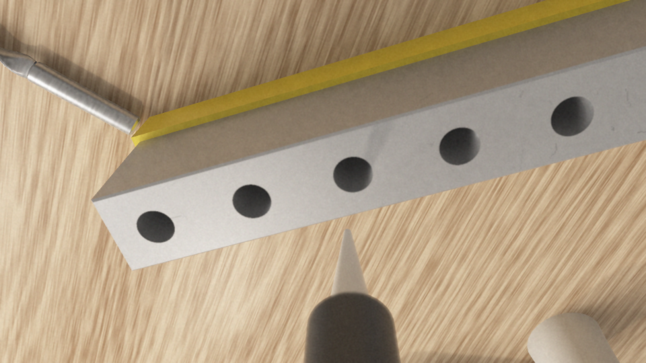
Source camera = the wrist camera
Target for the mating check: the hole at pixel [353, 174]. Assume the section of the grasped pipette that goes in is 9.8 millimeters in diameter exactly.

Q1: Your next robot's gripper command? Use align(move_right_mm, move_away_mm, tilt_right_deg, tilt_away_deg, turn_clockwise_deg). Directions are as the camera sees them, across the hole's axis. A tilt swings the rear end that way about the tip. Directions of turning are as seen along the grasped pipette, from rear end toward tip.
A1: align(3.2, -12.0, 2, 5, 0)

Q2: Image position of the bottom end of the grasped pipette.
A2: x=347, y=232

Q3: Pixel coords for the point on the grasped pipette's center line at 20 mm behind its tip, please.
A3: x=348, y=273

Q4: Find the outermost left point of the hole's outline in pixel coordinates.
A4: x=333, y=177

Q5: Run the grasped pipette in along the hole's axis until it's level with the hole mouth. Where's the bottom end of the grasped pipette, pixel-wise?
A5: x=345, y=214

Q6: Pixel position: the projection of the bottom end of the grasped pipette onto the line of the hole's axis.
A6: x=355, y=190

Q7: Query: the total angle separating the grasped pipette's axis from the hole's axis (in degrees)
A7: 5

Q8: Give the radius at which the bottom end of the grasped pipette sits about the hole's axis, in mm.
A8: 12.4
